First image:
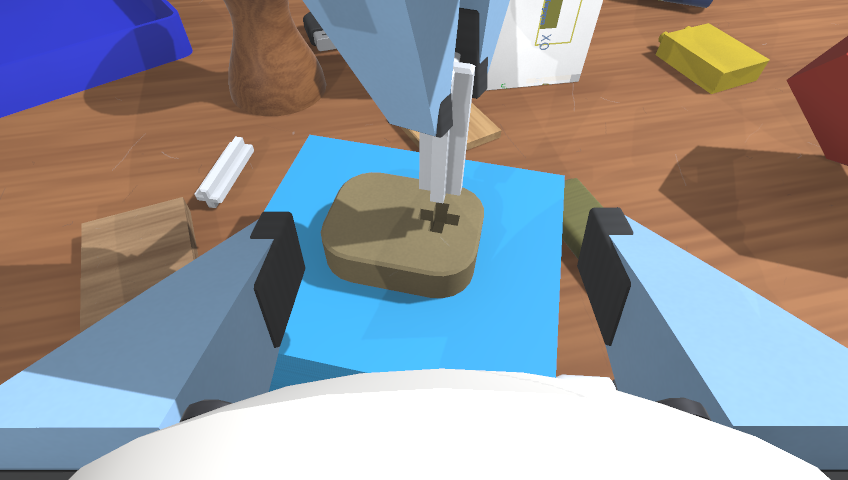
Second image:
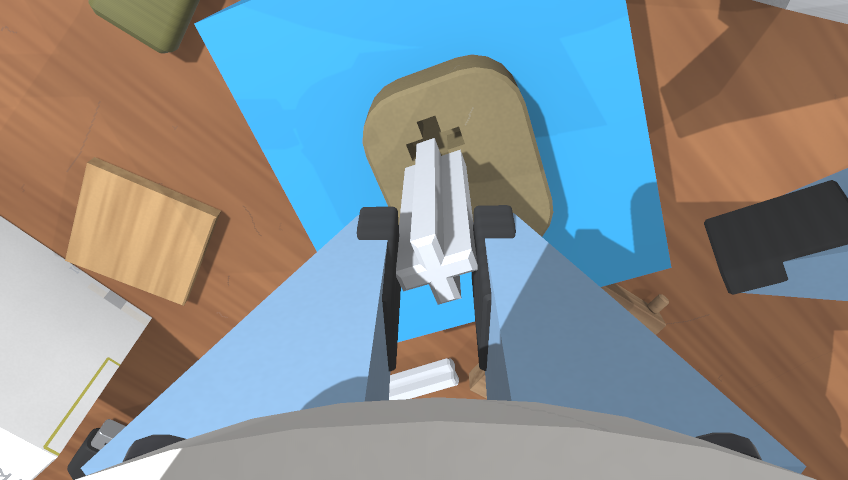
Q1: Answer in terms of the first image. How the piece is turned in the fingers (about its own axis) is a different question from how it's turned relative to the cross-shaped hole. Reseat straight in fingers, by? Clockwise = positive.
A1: +19°

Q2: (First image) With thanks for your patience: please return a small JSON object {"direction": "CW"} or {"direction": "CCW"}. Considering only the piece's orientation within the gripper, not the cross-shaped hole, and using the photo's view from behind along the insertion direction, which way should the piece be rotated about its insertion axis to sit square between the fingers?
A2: {"direction": "CW"}

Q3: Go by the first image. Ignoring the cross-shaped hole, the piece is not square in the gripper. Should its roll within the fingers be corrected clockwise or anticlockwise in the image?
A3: Clockwise
